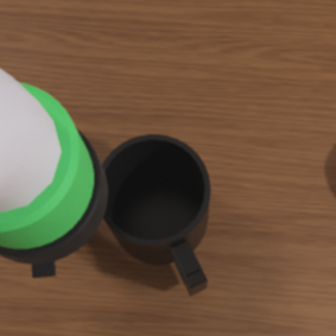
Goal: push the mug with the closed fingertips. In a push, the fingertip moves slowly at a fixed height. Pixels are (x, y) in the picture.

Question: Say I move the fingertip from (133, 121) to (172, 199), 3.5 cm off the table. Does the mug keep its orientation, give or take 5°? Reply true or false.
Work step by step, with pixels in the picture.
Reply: In the picture, it goes mostly down.
The center of mass is at (161, 214).
The push's line passes right of the center of mass.
Pushing down, right of the center of mass, turns it clockwise.
Answer: false
